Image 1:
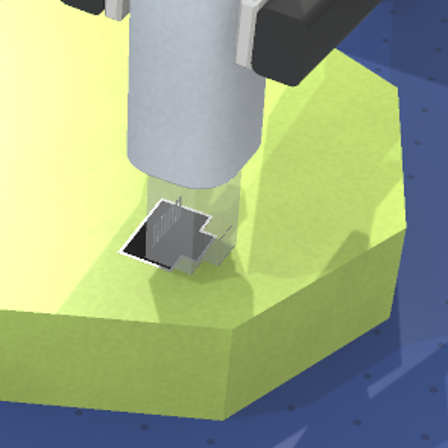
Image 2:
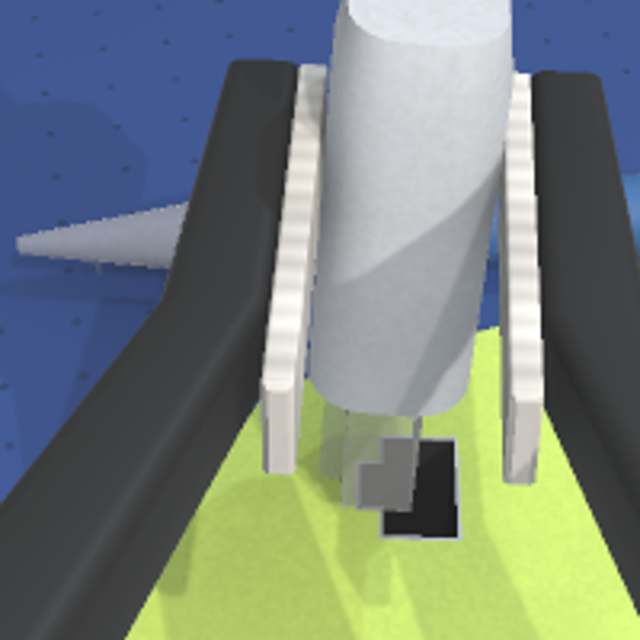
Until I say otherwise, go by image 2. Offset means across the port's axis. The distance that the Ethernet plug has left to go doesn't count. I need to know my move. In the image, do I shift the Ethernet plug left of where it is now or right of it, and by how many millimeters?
Right of it, 4.1 mm

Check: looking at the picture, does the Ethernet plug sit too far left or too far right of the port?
Too far left

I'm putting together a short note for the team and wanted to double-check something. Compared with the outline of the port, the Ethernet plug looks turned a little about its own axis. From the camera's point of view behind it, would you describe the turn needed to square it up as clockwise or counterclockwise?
Counterclockwise

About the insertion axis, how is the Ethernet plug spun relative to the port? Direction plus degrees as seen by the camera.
CW 2°

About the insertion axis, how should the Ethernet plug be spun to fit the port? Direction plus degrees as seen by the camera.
CCW 2°

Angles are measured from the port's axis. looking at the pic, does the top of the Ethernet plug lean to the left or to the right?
right

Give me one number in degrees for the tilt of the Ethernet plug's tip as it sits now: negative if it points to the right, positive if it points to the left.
+2°

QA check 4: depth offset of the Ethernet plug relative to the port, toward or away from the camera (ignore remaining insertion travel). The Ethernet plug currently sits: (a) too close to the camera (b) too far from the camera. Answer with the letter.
b
